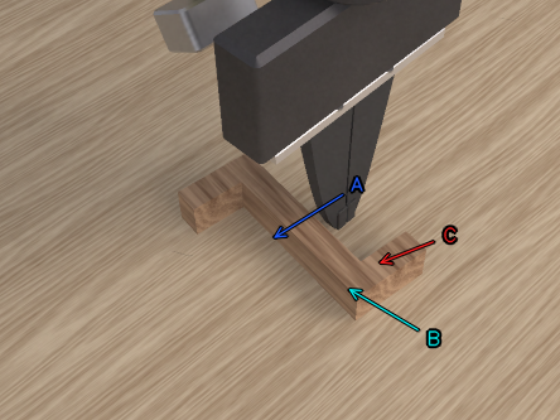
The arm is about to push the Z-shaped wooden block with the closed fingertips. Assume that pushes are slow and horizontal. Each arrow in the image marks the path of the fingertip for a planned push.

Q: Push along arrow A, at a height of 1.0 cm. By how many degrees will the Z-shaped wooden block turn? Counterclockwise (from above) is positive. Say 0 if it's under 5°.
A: 16
